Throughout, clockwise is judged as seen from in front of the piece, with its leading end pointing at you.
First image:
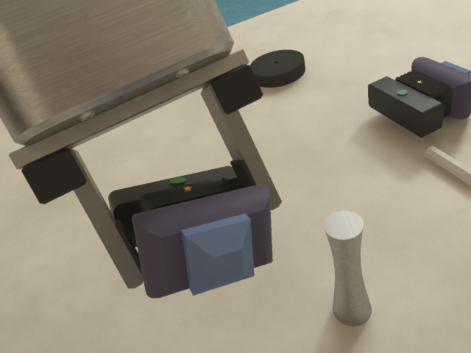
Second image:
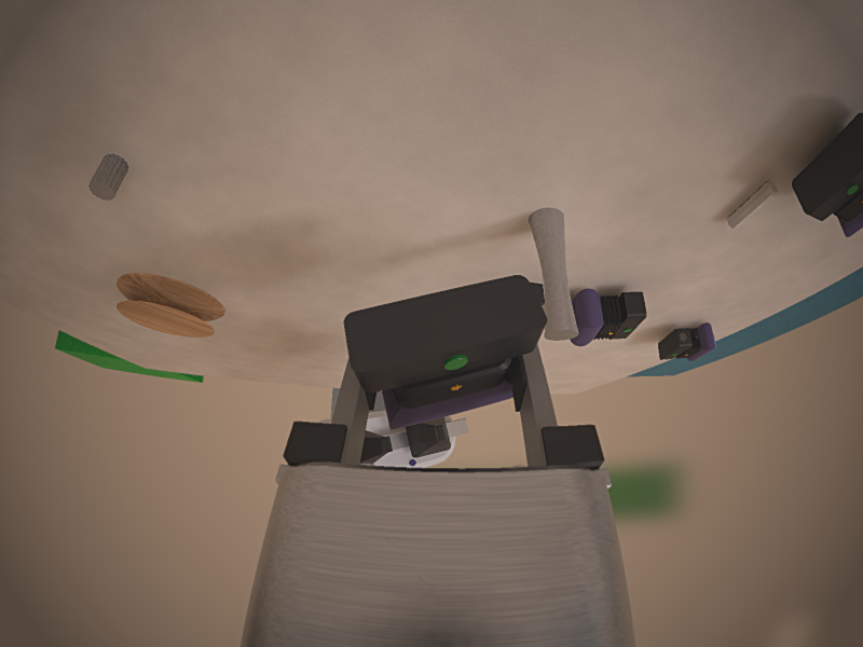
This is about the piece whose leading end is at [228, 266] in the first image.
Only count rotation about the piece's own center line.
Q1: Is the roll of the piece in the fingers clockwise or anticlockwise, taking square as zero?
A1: clockwise
